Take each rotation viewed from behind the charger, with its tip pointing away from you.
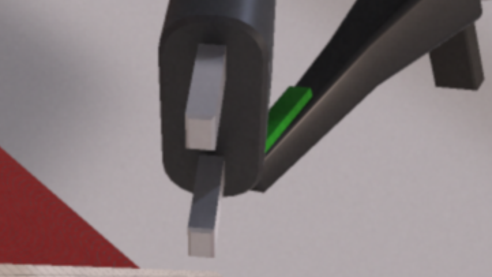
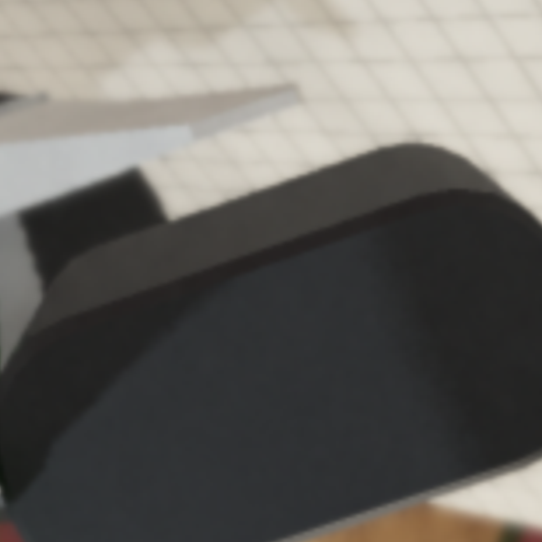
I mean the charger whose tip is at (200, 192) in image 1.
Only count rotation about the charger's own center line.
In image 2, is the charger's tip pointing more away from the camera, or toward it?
Away
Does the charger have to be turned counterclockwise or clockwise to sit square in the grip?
Clockwise
